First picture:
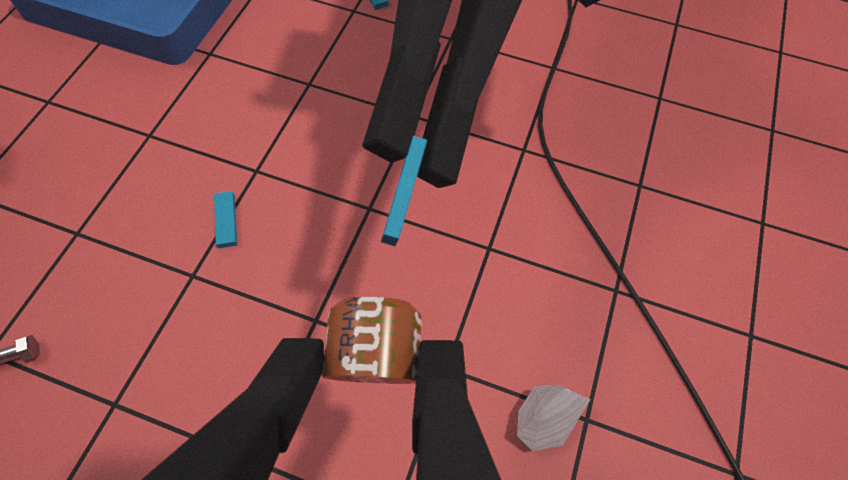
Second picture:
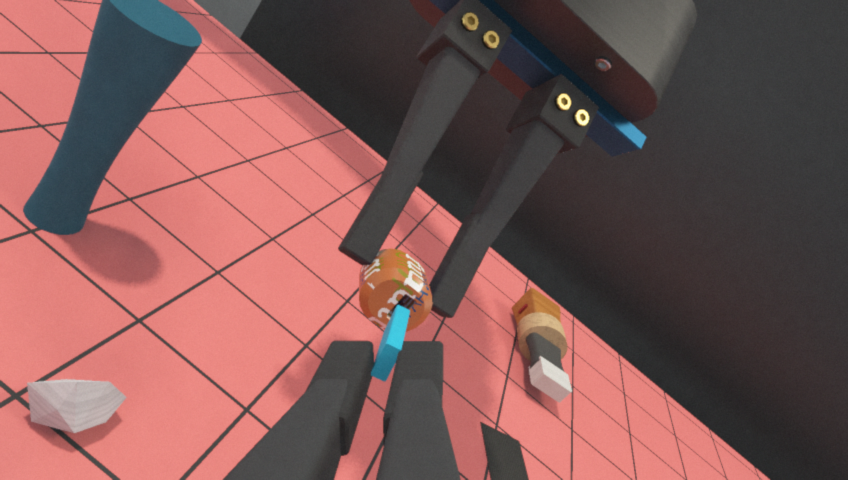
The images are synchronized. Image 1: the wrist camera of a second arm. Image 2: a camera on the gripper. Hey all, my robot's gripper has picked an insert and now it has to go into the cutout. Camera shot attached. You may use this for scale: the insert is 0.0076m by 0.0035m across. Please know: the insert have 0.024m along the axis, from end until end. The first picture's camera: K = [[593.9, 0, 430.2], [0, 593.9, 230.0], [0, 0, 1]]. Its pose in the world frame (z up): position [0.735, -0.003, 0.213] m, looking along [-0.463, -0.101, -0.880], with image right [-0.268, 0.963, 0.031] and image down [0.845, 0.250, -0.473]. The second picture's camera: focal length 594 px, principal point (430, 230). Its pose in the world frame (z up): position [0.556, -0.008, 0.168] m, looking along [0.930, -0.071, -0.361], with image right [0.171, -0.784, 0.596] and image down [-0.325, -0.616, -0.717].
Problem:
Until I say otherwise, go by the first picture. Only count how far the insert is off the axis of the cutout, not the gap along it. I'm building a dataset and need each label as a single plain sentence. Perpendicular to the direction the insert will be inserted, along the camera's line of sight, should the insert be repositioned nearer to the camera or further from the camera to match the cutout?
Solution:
It should be repositioned further from the camera.
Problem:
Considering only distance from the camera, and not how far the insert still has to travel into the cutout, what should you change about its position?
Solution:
Move it farther from the camera
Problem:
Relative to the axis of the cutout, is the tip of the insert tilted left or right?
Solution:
Left
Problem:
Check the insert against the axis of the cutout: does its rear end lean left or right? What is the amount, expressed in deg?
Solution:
Right, 11.6 degrees
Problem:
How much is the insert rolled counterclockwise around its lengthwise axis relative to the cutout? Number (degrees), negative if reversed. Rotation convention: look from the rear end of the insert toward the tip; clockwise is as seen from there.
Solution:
14.3
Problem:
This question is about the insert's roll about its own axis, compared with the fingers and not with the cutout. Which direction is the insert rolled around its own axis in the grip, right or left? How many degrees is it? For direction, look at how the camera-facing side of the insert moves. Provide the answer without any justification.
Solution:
Left, 27.0 degrees
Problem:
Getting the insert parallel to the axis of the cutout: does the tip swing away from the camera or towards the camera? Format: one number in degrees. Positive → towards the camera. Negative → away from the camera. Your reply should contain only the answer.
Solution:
2.5
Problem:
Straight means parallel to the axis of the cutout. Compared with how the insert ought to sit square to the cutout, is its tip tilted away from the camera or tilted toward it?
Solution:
Away from the camera
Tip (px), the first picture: (389, 240)
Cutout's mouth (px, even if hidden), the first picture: (368, 303)
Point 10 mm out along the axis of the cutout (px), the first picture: (371, 258)
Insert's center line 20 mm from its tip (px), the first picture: (413, 159)
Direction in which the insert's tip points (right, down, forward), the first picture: [-0.25, 0.92, -0.29]
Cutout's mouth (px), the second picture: (401, 309)
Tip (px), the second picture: (397, 321)
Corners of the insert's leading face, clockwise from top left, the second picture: (397, 304), (410, 310), (396, 337), (383, 331)
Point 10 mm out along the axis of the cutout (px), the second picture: (404, 327)
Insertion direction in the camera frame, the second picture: [-0.11, -0.33, 0.94]
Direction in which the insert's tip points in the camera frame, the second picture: [0.04, -0.20, 0.98]
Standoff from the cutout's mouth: 13.7 mm
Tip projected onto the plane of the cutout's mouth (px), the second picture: (393, 296)
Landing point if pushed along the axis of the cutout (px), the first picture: (385, 302)
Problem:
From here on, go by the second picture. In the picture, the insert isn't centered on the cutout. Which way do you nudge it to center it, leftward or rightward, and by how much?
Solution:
Rightward, 1.5 mm
